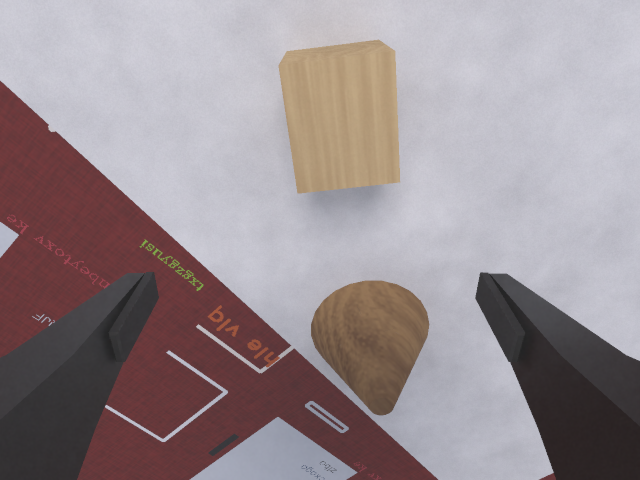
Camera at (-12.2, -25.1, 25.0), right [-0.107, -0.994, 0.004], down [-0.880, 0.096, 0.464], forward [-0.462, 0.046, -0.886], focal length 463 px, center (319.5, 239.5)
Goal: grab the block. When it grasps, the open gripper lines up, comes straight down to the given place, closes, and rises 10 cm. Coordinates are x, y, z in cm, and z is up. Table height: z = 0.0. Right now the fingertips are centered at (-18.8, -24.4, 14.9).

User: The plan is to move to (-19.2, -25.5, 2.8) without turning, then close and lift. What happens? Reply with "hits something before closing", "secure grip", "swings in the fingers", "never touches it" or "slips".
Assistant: secure grip

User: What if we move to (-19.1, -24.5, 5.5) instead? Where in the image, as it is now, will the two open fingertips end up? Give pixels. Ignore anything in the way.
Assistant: (226, 174) and (413, 174)

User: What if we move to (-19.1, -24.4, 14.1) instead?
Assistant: (169, 277) and (467, 277)

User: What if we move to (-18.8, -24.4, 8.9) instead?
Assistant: (206, 196) and (428, 197)

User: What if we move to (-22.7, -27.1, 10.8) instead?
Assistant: (288, 304) and (510, 304)

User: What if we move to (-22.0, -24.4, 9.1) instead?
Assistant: (223, 272) and (429, 272)

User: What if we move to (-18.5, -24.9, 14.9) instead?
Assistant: (172, 273) and (496, 273)

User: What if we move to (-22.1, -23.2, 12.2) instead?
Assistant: (174, 325) and (414, 325)

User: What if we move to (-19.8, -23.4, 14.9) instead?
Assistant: (131, 318) and (438, 319)
